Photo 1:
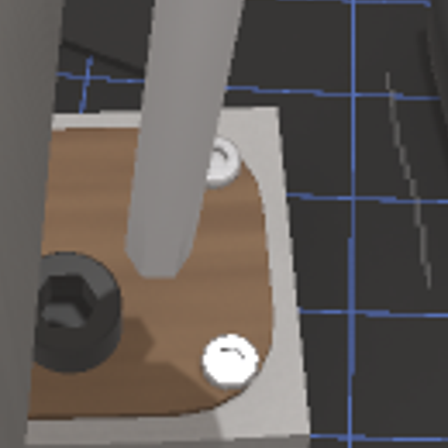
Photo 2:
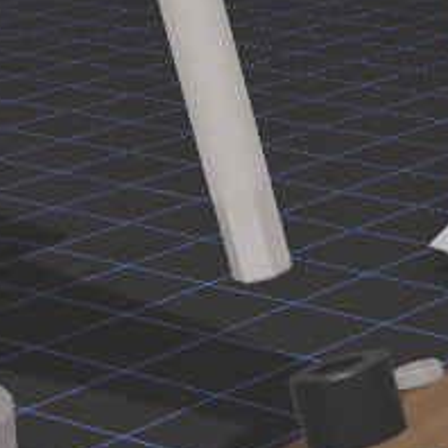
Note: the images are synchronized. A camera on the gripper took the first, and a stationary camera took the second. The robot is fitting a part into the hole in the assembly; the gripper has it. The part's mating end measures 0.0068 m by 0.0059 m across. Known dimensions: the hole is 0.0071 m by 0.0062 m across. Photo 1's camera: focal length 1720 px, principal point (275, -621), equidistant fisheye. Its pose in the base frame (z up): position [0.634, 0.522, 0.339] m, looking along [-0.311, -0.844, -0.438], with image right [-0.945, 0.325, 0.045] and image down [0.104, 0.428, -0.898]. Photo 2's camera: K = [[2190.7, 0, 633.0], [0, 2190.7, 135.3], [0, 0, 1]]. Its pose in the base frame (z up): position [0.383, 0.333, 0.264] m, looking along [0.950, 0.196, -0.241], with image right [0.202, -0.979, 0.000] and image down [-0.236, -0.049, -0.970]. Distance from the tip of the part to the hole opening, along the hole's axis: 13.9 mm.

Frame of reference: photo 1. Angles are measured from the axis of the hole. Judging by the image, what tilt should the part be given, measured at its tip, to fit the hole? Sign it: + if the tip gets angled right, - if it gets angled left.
3°
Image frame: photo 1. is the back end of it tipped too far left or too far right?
right
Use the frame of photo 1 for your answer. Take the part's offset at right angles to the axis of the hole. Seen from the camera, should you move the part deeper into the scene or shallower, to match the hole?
Shallower
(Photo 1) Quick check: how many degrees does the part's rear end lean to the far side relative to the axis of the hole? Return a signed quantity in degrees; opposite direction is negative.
3
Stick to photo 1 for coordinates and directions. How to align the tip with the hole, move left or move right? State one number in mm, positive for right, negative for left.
-9.8
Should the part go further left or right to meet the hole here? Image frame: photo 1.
left
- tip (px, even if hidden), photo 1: (157, 252)
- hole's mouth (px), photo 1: (66, 300)
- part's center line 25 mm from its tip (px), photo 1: (174, 150)
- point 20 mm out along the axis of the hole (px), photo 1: (59, 240)
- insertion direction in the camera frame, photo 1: [-0.07, 0.75, 0.66]
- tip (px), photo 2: (263, 275)
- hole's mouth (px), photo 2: (338, 365)
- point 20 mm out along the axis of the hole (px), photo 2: (293, 202)
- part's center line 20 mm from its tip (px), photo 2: (218, 104)
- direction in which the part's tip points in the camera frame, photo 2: [0.22, 0.96, 0.19]
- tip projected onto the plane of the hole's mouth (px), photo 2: (295, 391)
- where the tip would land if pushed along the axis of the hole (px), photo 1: (156, 293)
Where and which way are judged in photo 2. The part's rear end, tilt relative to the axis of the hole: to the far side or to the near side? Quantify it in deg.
near side, 4°
